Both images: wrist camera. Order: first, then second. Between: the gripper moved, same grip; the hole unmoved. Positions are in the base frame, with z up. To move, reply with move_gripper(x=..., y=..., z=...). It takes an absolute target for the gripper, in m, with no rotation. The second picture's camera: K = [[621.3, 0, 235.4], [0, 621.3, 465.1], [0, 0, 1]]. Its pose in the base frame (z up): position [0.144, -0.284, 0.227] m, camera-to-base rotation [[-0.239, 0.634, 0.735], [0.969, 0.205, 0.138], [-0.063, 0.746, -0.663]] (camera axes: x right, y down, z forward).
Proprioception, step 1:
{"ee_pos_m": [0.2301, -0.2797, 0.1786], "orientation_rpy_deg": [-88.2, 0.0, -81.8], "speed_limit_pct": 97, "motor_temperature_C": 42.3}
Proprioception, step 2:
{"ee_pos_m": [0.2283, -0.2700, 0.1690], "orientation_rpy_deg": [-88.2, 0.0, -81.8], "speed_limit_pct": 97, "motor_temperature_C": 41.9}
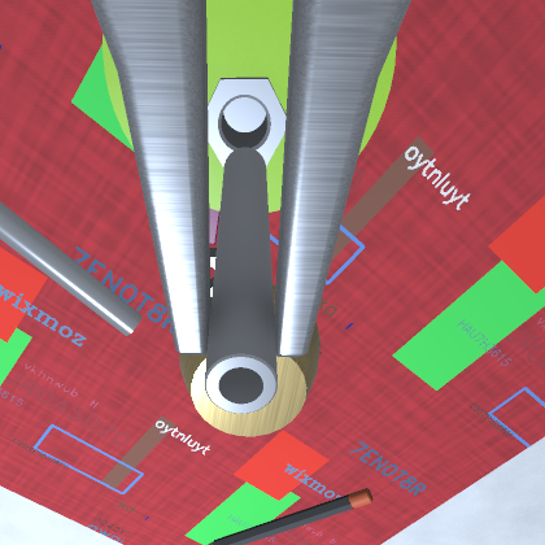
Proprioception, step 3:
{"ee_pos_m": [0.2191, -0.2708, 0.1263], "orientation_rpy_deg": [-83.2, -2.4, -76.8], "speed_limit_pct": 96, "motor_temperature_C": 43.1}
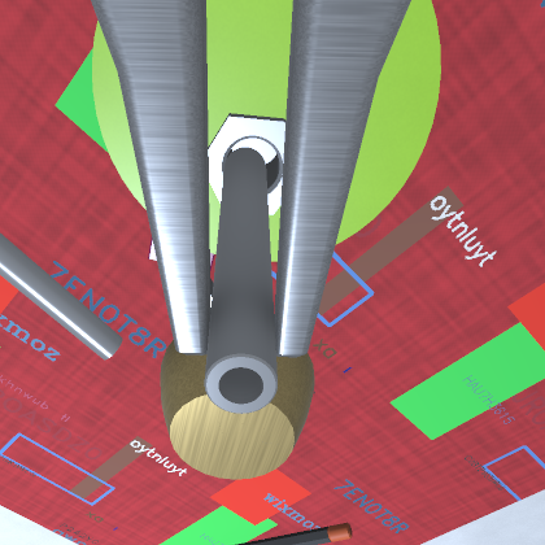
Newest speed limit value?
96%
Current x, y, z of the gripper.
[0.2191, -0.2708, 0.1263]
